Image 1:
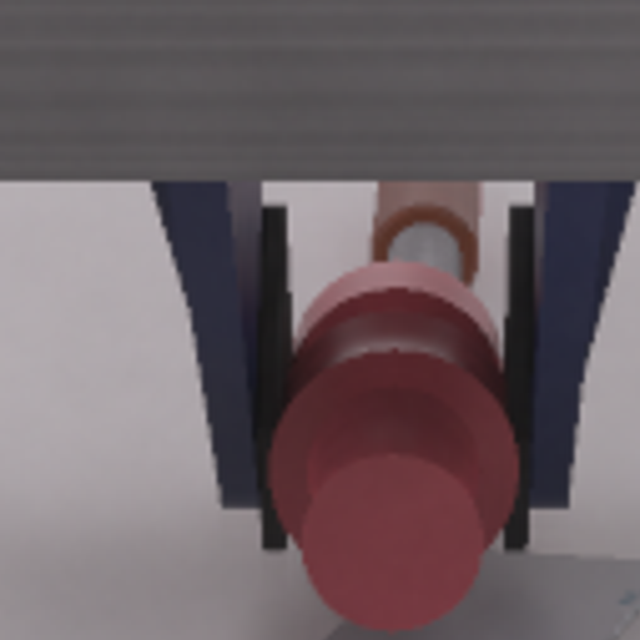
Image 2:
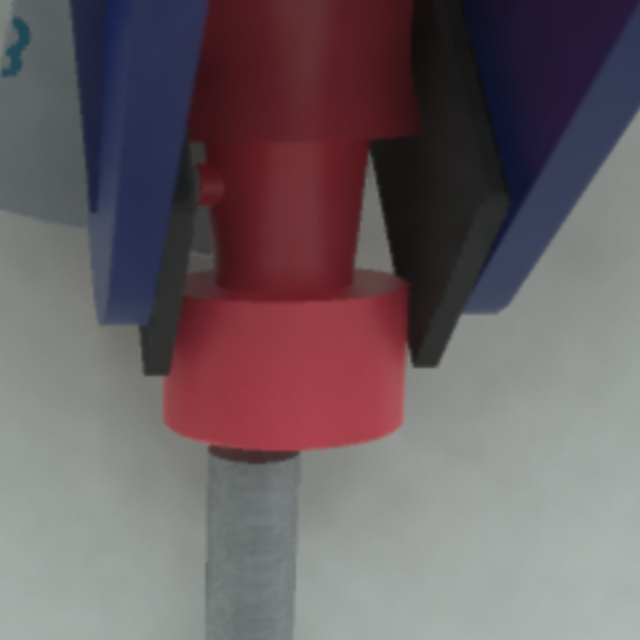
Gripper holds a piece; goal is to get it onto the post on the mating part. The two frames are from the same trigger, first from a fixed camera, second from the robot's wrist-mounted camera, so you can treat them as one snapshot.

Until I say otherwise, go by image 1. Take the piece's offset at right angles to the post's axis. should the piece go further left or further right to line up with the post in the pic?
further right
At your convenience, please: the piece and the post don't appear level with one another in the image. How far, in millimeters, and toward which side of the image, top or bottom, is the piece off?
Toward the top, 1.0 mm
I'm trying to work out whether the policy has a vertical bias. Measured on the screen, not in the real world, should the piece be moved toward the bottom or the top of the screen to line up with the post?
Bottom
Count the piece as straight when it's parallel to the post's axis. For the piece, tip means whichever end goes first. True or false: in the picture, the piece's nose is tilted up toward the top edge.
True
